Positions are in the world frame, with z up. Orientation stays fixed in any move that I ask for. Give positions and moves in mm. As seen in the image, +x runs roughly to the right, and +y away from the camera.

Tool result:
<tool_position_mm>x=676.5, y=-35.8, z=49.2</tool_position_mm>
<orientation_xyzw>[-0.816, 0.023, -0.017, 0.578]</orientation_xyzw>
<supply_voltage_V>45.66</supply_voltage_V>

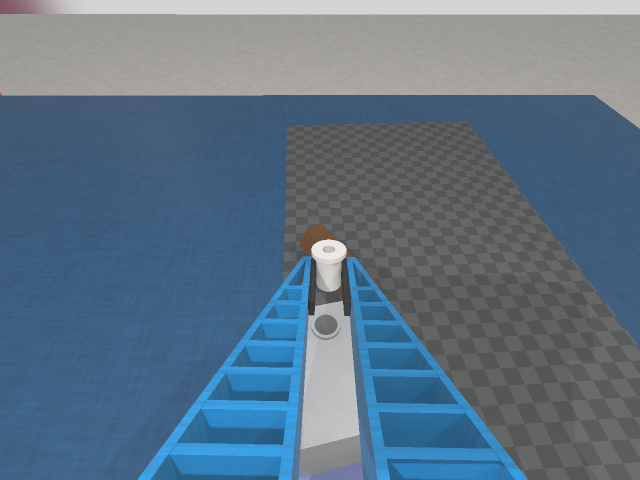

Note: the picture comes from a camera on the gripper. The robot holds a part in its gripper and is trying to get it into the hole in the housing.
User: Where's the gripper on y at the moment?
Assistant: -35.8 mm
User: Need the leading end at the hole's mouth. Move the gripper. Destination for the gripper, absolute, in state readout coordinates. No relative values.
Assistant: x=675.8, y=-35.7, z=15.7
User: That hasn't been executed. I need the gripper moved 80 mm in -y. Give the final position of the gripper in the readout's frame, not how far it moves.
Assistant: x=676.5, y=-115.8, z=49.2
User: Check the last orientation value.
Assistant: [-0.816, 0.023, -0.017, 0.578]
